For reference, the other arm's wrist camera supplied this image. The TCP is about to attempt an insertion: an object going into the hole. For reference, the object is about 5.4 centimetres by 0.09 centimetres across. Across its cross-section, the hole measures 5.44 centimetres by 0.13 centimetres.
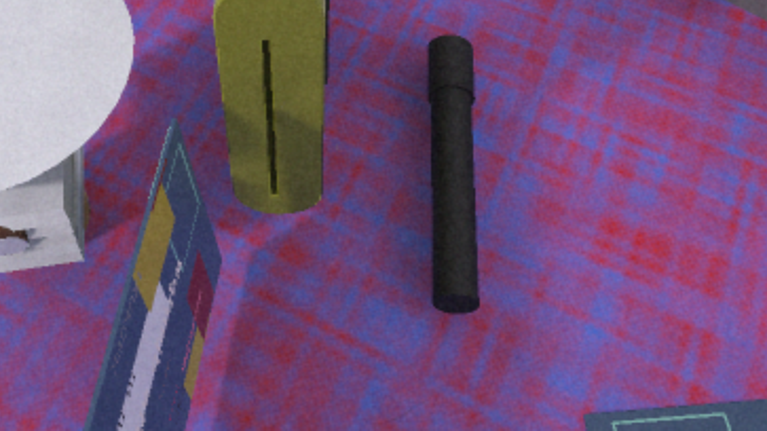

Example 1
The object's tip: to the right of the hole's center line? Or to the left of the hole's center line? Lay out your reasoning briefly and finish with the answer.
Tip at [199, 194], hole at [270, 126]
Gap along the axis ≈ 10.3 mm
Pushed straight in, it lands at [204, 147]
Its miss has a component of 64.6 px left
Scale that way ≈ 5.08 px/mm
Offset = 64.6 / 5.08 = 12.7 mm
=> left

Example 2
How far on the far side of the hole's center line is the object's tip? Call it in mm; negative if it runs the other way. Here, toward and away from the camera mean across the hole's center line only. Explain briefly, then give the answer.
Tip at [199, 194], hole at [270, 126]
Gap along the axis ≈ 10.3 mm
Pushed straight in, it lands at [204, 147]
Its miss has a component of 25.4 px to the far side
Scale that way ≈ 2.72 px/mm
Offset = 25.4 / 2.72 = 9.3 mm
=> 9.3

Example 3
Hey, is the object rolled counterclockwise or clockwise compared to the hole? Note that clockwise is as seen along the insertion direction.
counterclockwise

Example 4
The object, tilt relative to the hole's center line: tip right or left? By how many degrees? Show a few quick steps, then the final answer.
Tip at [199, 194]
30 mm back along its center line: [160, 352]
If it were straight, that would be at [184, 354]
The difference has a component of 24.5 px left
At about 5.81 px/mm, that's 24.5 / 5.81 = 4.2 mm
Its tail end leans asin(4.2 / 30) = 8° that way, so its tip points right
=> 8 deg right
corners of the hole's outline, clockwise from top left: [261, 44], [269, 44], [277, 194], [271, 193]
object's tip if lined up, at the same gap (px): [268, 174]
